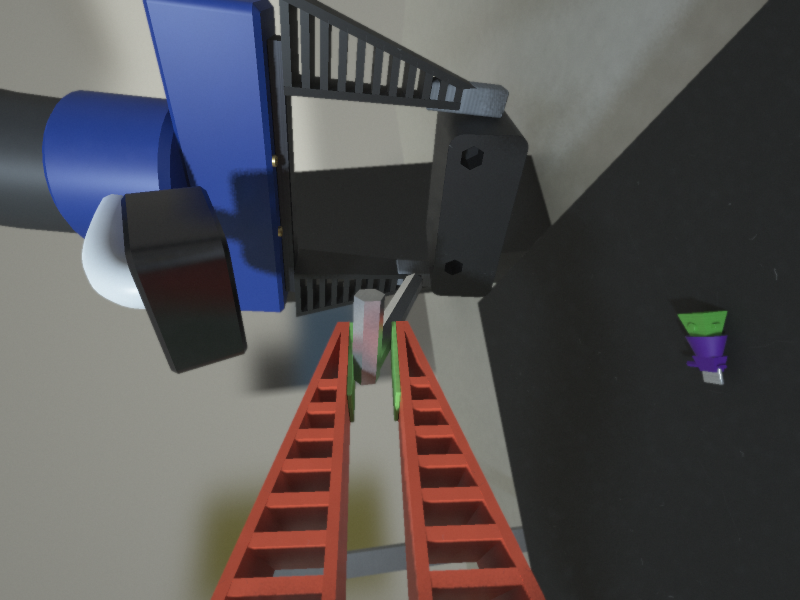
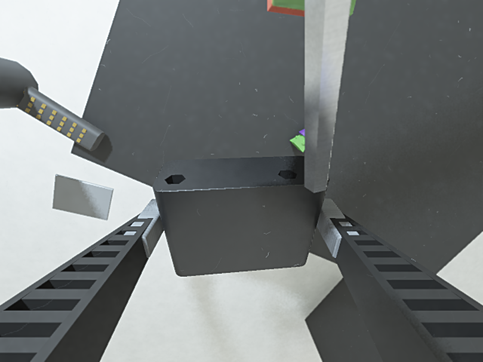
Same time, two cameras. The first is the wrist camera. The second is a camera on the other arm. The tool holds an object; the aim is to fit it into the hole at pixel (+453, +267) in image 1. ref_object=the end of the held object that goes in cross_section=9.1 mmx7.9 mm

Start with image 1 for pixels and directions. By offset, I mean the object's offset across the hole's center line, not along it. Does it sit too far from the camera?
Yes.

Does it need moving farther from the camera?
No.

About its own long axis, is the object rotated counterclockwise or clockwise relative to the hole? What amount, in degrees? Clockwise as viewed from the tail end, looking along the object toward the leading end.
0.0°

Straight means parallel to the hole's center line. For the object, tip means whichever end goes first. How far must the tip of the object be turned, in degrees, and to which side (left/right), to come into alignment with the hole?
11.5 degrees, left

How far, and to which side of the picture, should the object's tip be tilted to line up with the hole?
11.5° to the left

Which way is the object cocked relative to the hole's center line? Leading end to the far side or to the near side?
Far side
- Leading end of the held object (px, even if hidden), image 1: (414, 281)
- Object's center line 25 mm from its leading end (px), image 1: (401, 303)
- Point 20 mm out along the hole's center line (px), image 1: (458, 294)
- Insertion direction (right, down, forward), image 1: [0.05, -0.65, 0.76]
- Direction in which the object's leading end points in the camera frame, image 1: [0.29, -0.40, 0.87]
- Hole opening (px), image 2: (287, 174)
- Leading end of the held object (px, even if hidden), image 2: (315, 184)
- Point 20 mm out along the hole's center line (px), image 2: (293, 134)
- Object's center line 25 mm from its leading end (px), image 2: (319, 131)
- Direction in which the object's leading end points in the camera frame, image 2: [0.23, 0.65, 0.72]
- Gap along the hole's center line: 5.7 mm
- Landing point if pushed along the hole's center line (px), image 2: (313, 196)
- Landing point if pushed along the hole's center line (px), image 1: (414, 274)
